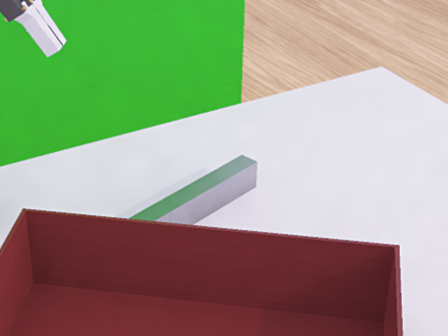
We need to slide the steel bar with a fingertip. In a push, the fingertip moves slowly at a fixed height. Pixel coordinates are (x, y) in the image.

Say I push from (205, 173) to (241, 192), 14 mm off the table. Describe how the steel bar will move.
It slides, and turns clockwise by about 25° (seen from above).

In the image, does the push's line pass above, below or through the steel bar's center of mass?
Above it

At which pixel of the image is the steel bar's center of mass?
(195, 201)

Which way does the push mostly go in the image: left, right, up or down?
right
